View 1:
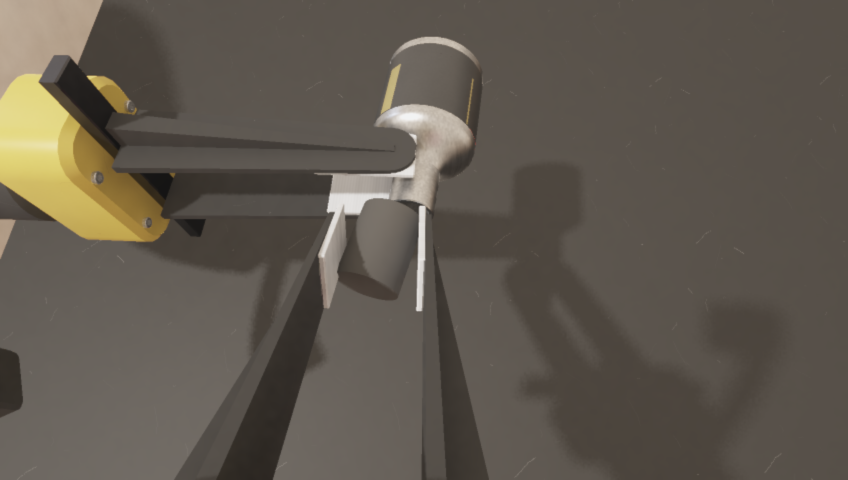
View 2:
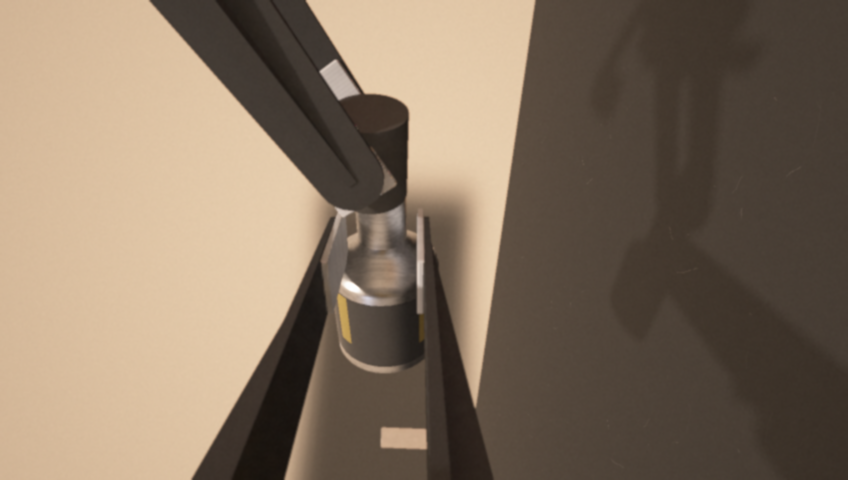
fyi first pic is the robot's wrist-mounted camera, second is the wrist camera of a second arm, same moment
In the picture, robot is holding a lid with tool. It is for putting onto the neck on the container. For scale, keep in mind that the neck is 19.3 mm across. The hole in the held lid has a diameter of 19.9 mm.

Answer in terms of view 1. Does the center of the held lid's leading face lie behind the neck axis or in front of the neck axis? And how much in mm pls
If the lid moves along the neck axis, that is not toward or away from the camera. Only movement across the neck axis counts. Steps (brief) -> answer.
View 1: leading end at (393, 215), neck at (409, 212)
View 2: leading end at (372, 192), neck at (380, 192)
Let g be the gap along the axis, d the offset away from view 1's camera, and s the offset to the right in view 1
s ≈ -6.3 mm
In view 1 it looks 2.1 mm out along the axis: 0.87 g + 0.5 d + 0.01 s = 2.1
In view 2 it looks -2.7 mm across the axis (right is positive): 0.97 d + 0.23 s = -2.7
Solving: g = 3.2 mm, d = -1.3 mm
Answer: 1.3 mm in front

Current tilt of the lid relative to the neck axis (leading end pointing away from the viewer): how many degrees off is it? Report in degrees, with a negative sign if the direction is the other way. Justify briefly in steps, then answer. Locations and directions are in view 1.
If it were straight, the lid would be seen about 61° from end-on
It's seen about 64° from end-on
Its rear end leans 64 - 61 = 3° away from the viewer, so its leading end points toward the viewer
Answer: -3

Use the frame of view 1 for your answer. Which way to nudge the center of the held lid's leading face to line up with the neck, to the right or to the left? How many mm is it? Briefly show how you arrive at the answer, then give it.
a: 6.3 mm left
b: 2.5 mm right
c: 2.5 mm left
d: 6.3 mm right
Leading end at (393, 215), neck at (409, 212)
Gap along the axis ≈ 3.3 mm
Pushed straight on, it lands at (394, 208)
Its miss has a component of 15.7 px to the left
Scale that way ≈ 2.51 px/mm
Offset = 15.7 / 2.51 = 6.3 mm
Answer: d

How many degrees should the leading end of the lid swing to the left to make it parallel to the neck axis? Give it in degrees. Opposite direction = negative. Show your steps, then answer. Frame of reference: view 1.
Leading end at (393, 215)
30 mm back along its center line: (366, 284)
If it were straight, that would be at (378, 285)
The difference has a component of 11.8 px to the left
At about 2.75 px/mm, that's 11.8 / 2.75 = 4.3 mm
Its rear end leans asin(4.3 / 30) = 8° that way, so its leading end points to the right
Answer: 8
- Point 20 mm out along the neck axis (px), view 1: (401, 257)
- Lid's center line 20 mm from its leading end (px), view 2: (370, 143)
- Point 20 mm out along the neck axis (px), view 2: (377, 140)
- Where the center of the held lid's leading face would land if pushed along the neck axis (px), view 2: (373, 200)
